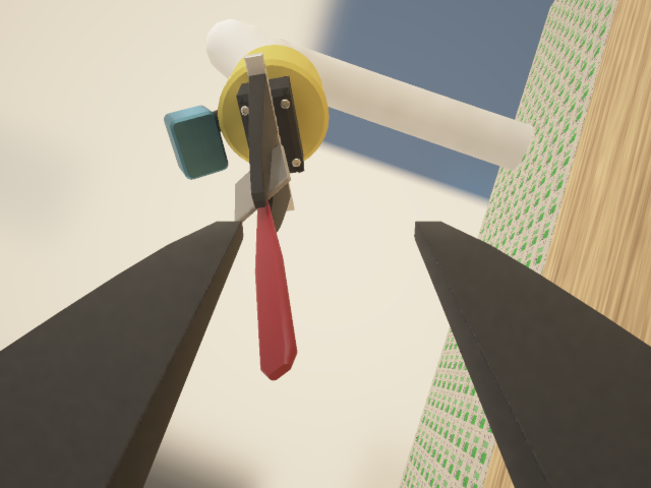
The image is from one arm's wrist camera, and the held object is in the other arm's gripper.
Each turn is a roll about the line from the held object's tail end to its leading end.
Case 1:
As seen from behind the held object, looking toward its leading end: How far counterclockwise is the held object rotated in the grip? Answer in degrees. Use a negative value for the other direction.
-32

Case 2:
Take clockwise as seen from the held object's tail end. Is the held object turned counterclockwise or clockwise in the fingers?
Clockwise
